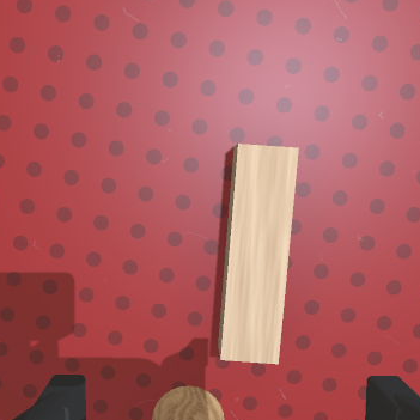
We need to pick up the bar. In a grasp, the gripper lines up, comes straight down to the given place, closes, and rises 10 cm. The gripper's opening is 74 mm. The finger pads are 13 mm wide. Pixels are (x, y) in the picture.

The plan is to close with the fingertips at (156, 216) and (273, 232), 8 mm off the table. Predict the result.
A finger hits the bar on the way in.
